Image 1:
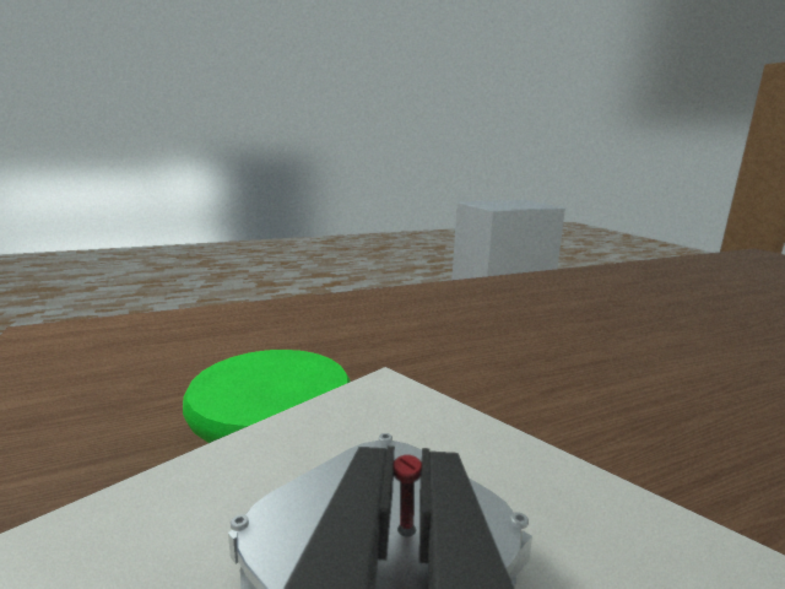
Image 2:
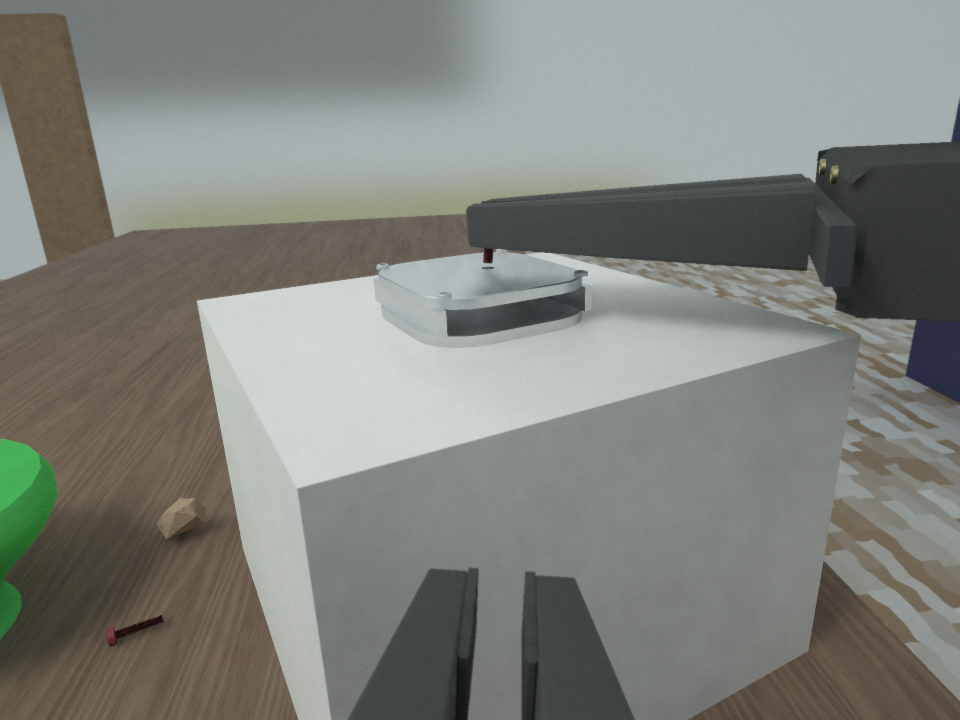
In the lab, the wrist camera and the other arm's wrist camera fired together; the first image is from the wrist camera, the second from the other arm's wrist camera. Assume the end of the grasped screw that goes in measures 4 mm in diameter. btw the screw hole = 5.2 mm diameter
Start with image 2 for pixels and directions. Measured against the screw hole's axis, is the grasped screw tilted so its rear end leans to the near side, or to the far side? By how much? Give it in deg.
Near side, 3.6 deg
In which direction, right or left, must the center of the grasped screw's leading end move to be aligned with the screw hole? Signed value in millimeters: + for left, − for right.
0.0
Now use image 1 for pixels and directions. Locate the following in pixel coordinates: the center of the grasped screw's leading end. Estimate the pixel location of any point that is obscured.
[406, 523]
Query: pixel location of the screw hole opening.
[406, 529]
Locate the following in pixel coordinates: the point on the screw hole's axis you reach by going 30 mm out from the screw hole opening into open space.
[410, 435]
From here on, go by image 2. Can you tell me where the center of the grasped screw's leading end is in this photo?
[487, 262]
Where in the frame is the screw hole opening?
[487, 267]
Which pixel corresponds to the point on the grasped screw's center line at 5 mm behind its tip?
[488, 249]
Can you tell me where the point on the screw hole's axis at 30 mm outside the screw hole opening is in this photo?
[485, 187]
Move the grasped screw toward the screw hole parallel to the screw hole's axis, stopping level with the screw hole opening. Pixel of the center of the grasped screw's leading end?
[487, 267]
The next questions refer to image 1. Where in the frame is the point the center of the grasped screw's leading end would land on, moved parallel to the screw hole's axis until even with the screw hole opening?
[406, 529]
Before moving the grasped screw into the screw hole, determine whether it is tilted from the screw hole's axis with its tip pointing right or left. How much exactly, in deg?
Right, 1.4 deg
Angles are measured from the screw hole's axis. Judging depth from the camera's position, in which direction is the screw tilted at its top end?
Toward the camera's position
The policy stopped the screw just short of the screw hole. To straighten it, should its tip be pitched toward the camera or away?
Its tip should be pitched toward the camera.
